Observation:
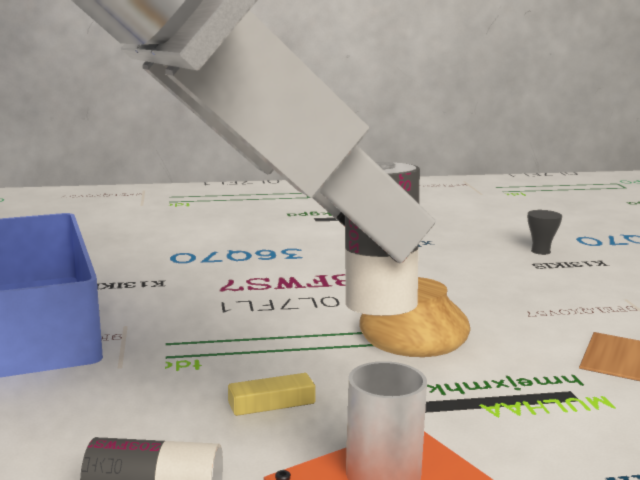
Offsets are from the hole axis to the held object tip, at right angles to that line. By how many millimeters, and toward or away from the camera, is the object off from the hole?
2.1 mm toward the camera.
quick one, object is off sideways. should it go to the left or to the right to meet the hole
to the right
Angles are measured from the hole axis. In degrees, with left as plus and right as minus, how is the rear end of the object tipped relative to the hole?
+2°
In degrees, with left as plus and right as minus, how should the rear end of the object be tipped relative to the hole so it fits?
-2°
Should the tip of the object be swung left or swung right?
It should be swung left.
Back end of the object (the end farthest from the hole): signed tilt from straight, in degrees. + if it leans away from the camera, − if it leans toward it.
4°
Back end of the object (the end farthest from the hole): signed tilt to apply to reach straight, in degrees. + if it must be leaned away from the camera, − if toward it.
-4°
